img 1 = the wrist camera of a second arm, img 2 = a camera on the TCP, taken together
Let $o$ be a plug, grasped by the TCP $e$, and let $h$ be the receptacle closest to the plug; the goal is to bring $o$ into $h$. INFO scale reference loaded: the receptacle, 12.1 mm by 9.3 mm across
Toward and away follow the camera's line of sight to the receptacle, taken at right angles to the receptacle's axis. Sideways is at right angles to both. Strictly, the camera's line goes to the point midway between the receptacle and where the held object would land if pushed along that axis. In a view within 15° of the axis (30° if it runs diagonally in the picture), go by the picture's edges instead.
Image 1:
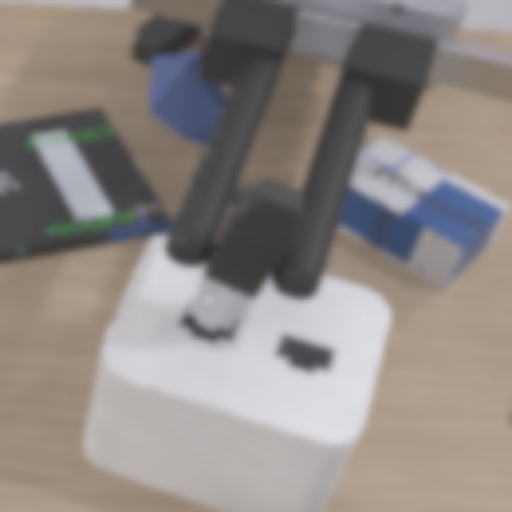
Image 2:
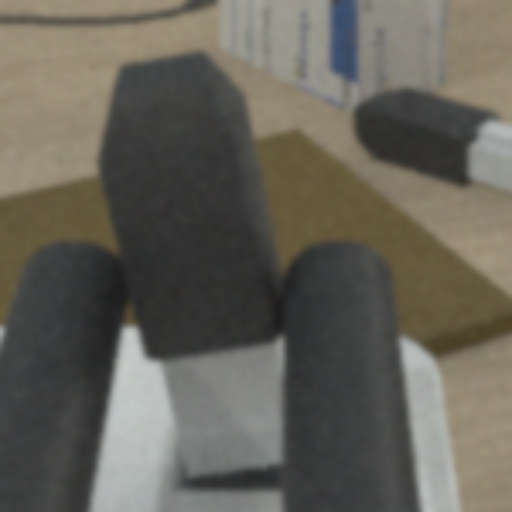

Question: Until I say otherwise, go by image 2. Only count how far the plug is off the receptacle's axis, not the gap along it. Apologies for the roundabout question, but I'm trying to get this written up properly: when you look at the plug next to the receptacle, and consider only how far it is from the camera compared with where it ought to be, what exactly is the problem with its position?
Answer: It's too close to the camera
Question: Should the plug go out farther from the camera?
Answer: Yes
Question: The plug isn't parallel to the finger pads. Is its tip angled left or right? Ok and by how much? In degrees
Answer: 10.5° right
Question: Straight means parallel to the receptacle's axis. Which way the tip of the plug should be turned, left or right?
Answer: It should be turned to the left.
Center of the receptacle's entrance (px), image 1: (209, 322)
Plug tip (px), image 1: (210, 313)
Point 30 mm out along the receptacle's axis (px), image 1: (235, 234)
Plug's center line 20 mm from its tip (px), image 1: (242, 260)
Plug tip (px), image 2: (245, 449)
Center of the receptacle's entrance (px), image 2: (240, 464)
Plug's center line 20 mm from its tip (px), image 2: (207, 279)
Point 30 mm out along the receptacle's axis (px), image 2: (237, 202)
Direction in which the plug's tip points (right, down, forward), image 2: [0.18, 0.94, 0.28]
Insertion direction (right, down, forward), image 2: [0.00, 0.96, 0.29]
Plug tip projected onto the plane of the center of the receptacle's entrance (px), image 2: (245, 469)
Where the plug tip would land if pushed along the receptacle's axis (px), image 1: (208, 319)
